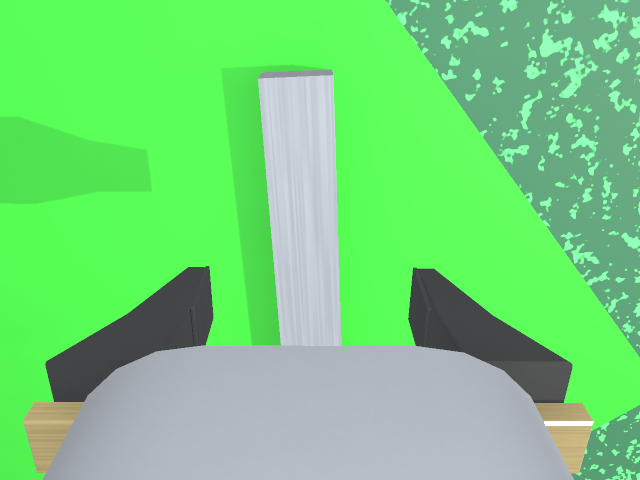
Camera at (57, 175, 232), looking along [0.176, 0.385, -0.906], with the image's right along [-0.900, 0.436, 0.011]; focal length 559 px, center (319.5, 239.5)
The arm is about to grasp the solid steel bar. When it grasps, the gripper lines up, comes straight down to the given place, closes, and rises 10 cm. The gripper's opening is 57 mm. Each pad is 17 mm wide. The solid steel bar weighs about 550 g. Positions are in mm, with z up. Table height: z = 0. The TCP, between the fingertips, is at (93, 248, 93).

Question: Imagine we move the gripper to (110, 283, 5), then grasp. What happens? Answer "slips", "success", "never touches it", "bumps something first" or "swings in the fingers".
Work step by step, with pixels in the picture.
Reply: Open fingertips: (251, 269) and (375, 269)
Their height above the table: 5 mm
Way in: clear.
The fingers overlap it by 10 mm from their tips.
Width at the pads: 29 mm
Once gripped, the pads press on it head-on.
Weight: about 550 g
Center of mass: (306, 260), 6 mm horizontally from the middle of where it's gripped
The pads can hold that.
Answer: success

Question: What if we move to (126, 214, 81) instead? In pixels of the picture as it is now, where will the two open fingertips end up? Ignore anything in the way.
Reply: (64, 223) and (258, 224)

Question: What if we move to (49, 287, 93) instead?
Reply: (408, 336) and (597, 337)
